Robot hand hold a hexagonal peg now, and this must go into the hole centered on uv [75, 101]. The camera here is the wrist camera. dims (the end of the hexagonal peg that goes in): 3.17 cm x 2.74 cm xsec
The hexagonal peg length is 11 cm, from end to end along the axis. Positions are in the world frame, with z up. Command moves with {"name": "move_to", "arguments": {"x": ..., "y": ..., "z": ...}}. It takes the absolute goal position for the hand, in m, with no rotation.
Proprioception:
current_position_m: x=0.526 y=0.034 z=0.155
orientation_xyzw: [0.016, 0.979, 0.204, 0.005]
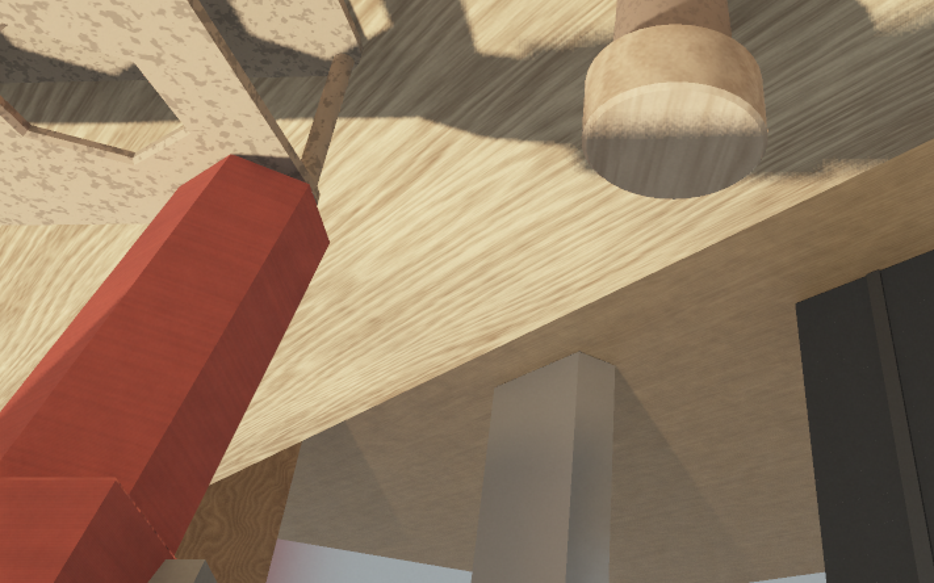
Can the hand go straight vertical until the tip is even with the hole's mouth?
{"name": "move_to", "arguments": {"x": 0.526, "y": 0.034, "z": 0.150}}

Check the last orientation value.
[0.016, 0.979, 0.204, 0.005]
